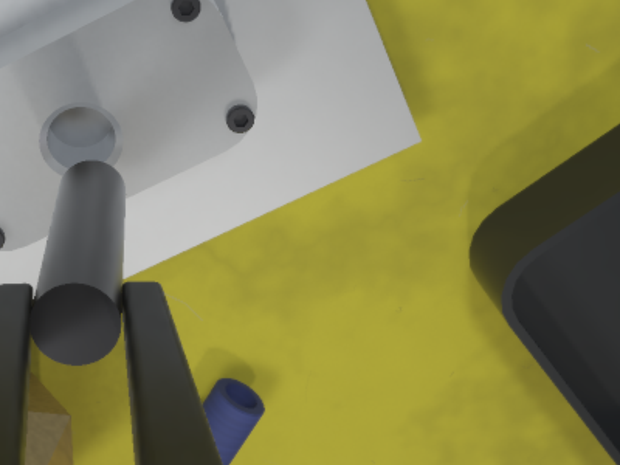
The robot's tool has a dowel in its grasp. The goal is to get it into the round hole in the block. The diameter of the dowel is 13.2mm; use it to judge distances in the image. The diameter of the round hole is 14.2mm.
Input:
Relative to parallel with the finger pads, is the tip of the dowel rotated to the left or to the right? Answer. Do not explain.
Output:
Right
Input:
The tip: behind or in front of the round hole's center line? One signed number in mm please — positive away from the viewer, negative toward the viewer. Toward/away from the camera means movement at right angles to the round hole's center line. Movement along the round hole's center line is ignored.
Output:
+5.0
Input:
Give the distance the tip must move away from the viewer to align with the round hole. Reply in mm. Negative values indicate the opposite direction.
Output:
-5.0
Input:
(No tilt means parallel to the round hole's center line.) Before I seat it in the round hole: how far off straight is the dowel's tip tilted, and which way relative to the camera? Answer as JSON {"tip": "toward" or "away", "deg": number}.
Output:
{"tip": "away", "deg": 6}
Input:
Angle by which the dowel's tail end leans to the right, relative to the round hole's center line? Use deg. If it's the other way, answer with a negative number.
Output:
-3
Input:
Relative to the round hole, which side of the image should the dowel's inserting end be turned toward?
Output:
Left
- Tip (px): [92, 192]
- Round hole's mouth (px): [81, 142]
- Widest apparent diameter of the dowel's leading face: 67 px
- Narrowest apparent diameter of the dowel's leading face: 63 px
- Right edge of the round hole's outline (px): [115, 140]
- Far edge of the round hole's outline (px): [82, 173]
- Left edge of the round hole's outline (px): [46, 143]
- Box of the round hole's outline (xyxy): [46, 109, 115, 173]
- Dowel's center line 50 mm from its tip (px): [78, 302]
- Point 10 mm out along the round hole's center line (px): [81, 161]
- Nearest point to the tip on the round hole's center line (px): [81, 169]
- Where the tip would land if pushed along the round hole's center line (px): [91, 164]
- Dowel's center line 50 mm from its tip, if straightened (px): [98, 332]
